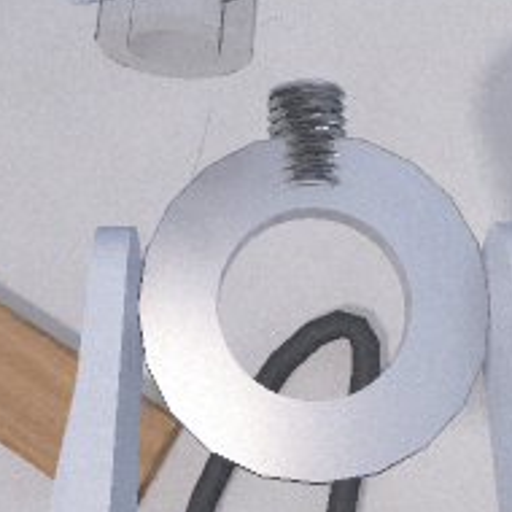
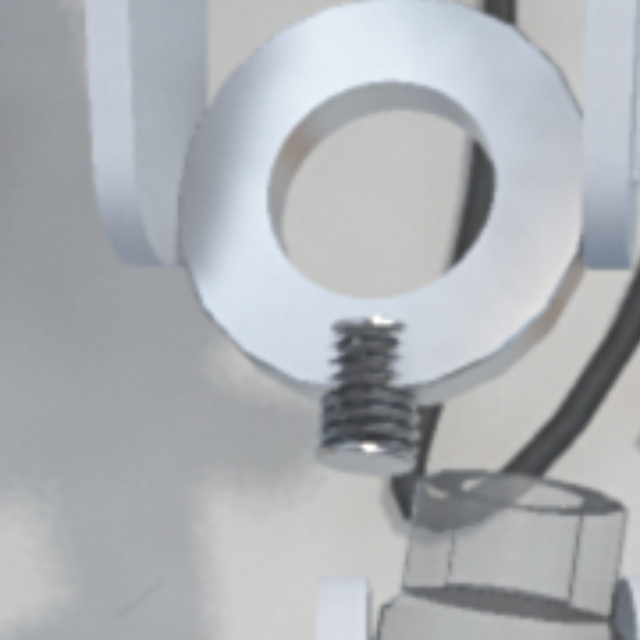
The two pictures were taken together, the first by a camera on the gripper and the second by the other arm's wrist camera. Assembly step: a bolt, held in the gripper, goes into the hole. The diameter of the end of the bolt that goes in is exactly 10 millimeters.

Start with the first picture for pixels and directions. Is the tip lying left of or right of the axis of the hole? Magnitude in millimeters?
right, 16.4 mm

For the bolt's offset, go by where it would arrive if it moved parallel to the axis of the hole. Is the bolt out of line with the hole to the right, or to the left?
right

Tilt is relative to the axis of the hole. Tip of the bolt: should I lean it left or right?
Right.

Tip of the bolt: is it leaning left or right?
Left.

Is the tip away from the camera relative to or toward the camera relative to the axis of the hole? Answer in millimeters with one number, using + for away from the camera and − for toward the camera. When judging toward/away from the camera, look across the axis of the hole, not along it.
4.7

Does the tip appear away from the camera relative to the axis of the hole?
yes

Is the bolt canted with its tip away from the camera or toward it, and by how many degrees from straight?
Tip toward the camera, 2°

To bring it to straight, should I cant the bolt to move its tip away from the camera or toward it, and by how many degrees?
Tip away from the camera, 2°
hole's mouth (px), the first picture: [174, 49]
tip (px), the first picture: [305, 91]
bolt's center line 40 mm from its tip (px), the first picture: [316, 419]
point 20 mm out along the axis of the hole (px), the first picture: [158, 211]
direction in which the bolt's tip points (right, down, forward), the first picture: [-0.02, -0.98, 0.20]
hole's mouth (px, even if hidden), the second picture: [522, 493]
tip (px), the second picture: [365, 464]
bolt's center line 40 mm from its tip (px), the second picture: [395, 78]
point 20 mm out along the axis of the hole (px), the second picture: [554, 279]
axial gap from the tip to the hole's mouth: 2.0 mm
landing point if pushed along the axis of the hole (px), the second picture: [361, 484]
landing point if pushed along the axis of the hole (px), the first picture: [306, 76]

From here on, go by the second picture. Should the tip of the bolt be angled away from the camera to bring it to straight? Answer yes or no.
yes
